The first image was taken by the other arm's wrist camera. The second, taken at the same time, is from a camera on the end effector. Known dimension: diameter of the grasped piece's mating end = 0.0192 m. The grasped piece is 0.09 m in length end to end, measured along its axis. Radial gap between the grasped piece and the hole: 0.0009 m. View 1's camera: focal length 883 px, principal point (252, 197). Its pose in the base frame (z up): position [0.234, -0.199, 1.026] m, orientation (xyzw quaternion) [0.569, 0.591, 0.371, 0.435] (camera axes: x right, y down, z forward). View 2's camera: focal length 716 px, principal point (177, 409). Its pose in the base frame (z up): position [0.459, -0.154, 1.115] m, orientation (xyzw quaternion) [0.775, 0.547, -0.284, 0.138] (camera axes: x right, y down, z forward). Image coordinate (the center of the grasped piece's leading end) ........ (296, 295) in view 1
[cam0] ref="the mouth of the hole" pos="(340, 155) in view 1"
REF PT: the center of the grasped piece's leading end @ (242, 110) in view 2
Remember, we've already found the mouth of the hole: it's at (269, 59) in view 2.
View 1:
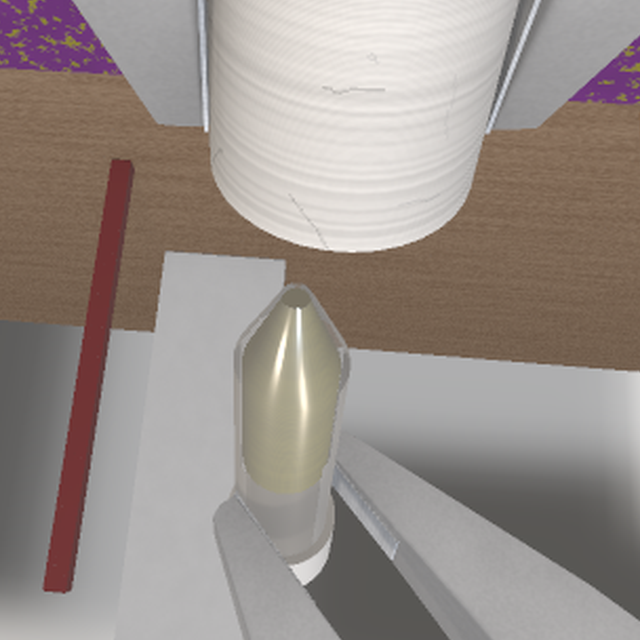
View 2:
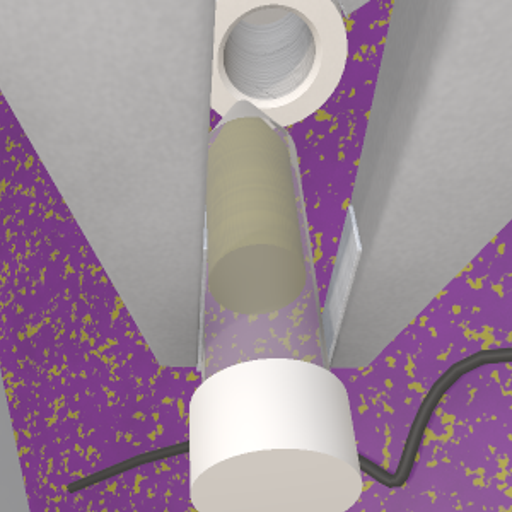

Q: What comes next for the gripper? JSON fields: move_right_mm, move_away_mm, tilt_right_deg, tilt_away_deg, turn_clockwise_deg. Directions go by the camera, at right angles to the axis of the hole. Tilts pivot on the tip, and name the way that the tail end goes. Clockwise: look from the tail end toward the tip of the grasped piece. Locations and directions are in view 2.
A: {"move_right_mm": 6.4, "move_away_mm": 2.0, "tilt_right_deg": -2, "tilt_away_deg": -2, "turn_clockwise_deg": 0}

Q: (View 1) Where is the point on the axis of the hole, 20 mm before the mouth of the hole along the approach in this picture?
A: (329, 256)

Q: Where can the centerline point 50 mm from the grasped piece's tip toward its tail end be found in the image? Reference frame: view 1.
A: (285, 453)

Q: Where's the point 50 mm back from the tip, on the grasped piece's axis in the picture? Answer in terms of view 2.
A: (257, 282)

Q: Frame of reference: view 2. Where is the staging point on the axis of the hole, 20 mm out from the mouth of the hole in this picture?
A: (273, 106)

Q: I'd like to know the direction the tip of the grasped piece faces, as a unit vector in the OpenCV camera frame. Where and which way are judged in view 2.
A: [0.00, -0.82, 0.58]

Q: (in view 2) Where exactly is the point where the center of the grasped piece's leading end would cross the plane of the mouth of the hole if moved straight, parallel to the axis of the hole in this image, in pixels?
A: (240, 54)

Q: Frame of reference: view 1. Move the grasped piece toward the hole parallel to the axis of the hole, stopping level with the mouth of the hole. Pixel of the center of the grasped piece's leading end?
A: (305, 178)

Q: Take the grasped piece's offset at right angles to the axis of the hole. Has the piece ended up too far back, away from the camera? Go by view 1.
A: No

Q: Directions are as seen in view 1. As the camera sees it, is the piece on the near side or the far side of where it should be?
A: the near side
